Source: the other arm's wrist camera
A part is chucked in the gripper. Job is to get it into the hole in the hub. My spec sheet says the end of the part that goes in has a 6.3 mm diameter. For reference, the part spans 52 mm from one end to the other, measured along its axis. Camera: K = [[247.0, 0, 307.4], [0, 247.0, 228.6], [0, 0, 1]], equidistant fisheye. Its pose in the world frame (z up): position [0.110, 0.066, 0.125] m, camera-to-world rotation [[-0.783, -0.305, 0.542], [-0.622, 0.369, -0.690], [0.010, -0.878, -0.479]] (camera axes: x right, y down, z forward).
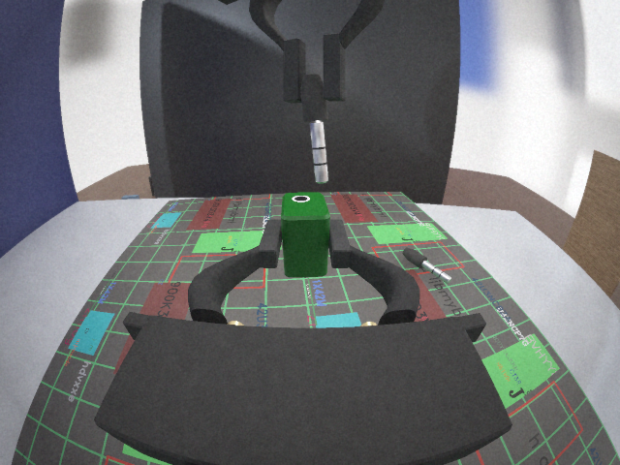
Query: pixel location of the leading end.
(322, 182)
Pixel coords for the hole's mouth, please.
(301, 198)
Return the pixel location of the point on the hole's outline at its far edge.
(301, 196)
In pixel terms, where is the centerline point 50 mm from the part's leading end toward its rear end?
(311, 79)
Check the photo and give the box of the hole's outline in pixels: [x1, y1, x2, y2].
[294, 196, 307, 201]
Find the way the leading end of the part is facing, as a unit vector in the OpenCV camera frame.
[0.10, 0.91, 0.41]
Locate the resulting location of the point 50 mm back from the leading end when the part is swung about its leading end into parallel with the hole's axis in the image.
(323, 77)
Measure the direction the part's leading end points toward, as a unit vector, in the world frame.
[-0.14, -0.01, -0.99]
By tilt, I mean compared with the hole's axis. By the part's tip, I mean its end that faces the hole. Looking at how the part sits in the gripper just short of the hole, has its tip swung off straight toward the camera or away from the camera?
Its tip has swung 4° toward the camera.
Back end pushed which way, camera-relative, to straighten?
Toward the camera.
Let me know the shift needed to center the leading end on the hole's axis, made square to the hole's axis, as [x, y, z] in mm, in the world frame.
[11.2, 2.7, -0.1]
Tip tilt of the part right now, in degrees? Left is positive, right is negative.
-6°
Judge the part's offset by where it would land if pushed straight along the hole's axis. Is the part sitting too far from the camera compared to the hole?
No
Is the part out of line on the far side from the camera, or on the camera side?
On the camera side, 4.7 mm.
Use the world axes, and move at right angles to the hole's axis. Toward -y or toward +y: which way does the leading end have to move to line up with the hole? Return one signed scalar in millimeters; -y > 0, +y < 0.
-2.7
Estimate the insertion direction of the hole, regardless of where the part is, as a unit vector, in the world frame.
[-0.01, -0.01, -1.00]
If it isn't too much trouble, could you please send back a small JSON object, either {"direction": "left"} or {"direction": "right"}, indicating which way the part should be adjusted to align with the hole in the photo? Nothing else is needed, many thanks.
{"direction": "left"}
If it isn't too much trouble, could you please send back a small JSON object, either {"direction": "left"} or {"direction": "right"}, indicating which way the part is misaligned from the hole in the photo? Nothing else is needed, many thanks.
{"direction": "right"}
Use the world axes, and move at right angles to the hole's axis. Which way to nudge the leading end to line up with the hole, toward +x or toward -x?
+x
